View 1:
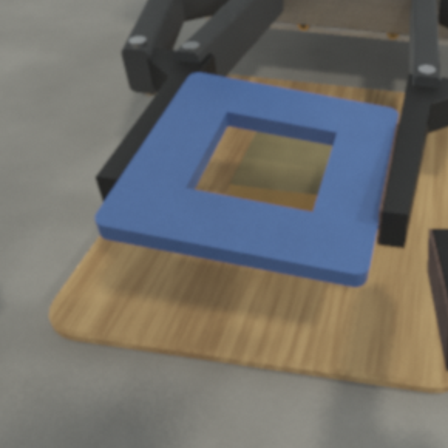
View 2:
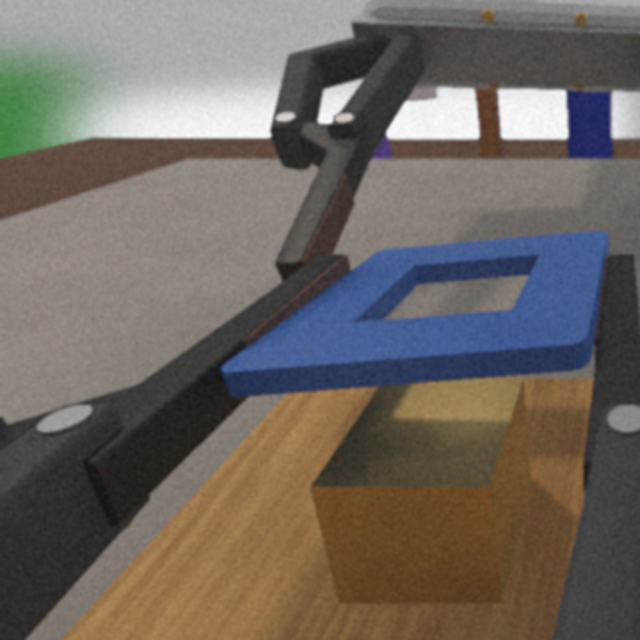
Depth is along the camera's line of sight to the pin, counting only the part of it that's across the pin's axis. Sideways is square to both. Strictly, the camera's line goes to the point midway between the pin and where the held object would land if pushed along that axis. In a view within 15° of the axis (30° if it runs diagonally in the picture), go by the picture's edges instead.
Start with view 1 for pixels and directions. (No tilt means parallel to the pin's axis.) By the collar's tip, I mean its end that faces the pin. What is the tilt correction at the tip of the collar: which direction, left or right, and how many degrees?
Right, 4°
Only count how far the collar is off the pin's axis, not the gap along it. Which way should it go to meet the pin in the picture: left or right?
Right
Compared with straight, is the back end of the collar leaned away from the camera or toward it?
Toward the camera
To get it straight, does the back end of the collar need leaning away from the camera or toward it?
Away from the camera
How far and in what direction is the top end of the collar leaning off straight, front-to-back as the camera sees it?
6° toward the camera
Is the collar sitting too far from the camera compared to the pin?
No
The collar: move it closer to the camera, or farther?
Farther
